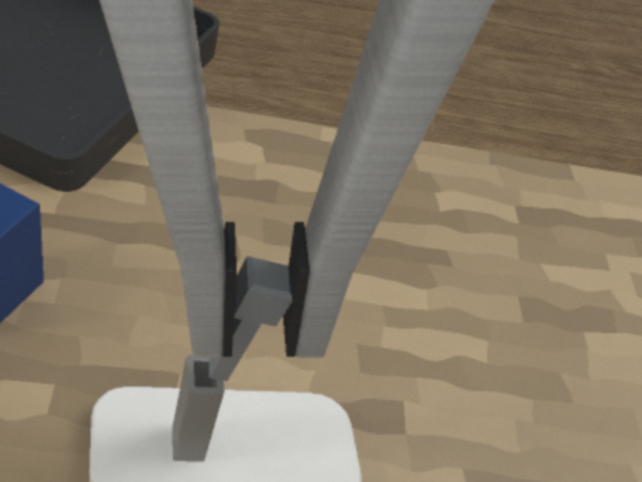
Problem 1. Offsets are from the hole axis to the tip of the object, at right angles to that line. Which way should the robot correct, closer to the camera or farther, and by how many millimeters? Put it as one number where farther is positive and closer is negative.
-1.1 mm
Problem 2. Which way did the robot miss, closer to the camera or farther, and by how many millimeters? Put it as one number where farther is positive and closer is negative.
+1.1 mm
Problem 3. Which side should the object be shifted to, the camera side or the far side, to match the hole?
The camera side, 1.1 mm.
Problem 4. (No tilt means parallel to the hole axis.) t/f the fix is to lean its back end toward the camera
true
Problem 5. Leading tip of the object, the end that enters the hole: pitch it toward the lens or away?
Away
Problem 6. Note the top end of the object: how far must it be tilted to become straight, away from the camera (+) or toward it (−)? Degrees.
-2°
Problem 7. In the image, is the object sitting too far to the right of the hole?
Yes
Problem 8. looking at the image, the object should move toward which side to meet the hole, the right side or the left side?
the left side
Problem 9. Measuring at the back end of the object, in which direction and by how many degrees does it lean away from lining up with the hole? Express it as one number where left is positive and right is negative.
-10°
